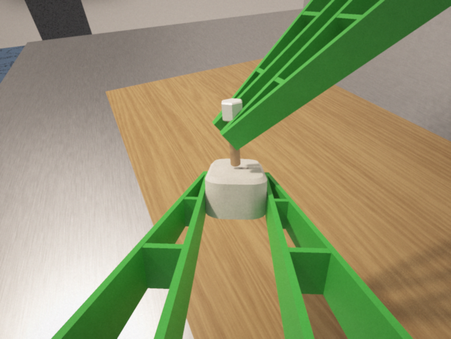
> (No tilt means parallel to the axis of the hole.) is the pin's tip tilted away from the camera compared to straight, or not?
yes
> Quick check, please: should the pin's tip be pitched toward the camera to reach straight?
Yes
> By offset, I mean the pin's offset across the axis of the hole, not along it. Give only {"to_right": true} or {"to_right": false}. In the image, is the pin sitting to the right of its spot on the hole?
{"to_right": false}
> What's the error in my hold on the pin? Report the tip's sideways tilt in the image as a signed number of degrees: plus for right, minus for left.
3.9°
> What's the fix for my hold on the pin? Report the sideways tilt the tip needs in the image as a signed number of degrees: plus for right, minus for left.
-3.9°
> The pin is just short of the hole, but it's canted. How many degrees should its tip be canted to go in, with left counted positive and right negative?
+3.9°
